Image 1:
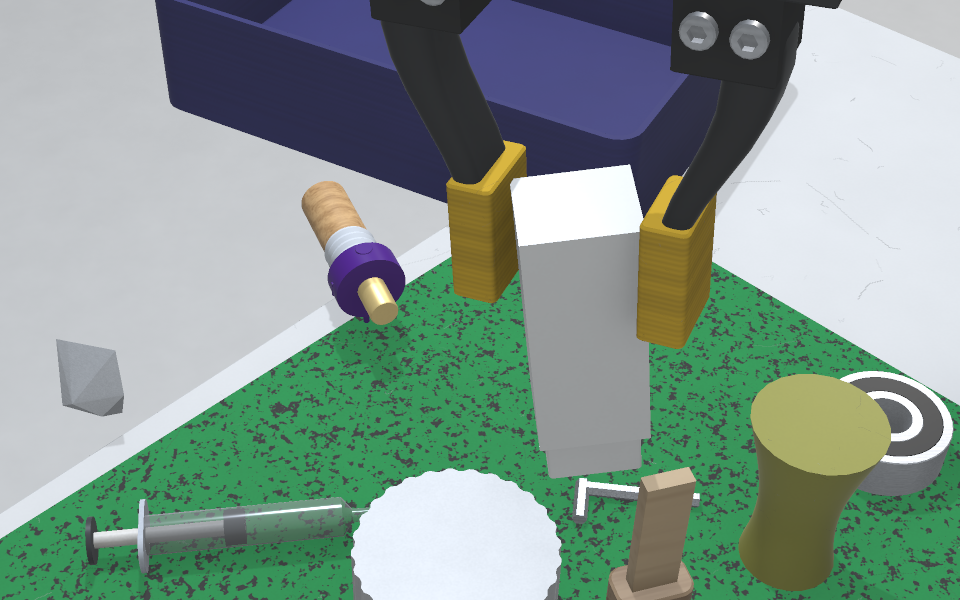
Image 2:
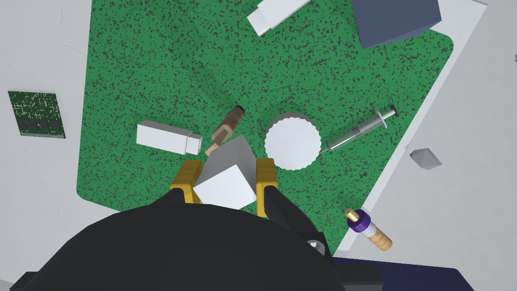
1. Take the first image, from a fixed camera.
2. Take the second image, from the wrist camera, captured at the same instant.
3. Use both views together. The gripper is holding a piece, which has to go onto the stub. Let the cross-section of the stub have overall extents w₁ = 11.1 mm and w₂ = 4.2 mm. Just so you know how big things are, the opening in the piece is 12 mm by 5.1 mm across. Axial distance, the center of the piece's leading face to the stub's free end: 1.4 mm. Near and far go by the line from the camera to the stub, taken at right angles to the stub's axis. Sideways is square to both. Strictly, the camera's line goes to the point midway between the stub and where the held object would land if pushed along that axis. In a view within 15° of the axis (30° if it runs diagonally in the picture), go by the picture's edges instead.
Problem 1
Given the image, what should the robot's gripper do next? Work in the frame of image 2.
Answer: Swing the piece's rear end 3 degrees to the left and 6 degrees further from the camera, pivoting on its leading end. Roll it 13 degrees anticlockwise, as seen from its rear end. Move the piece 14 mm to the left and 10 mm further from the camera. Then push it straight on.

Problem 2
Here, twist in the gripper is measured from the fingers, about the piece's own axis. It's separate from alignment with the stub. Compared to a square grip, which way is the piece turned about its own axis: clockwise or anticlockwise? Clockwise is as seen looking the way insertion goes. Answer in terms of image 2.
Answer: Anticlockwise
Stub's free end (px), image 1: (668, 479)
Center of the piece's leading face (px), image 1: (591, 451)
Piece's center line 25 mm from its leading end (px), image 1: (586, 370)
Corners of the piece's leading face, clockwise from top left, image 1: (543, 434), (633, 424), (642, 468), (549, 479)
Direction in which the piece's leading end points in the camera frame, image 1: [0.10, 0.73, 0.68]
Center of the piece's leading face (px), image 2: (235, 149)
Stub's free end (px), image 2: (211, 149)
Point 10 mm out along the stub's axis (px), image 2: (208, 155)
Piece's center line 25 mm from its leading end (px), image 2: (232, 161)
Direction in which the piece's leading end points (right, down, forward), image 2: [-0.01, -0.29, 0.96]
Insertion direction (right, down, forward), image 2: [0.08, -0.36, 0.93]
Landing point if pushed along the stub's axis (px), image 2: (235, 148)
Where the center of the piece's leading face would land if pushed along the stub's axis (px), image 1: (591, 456)
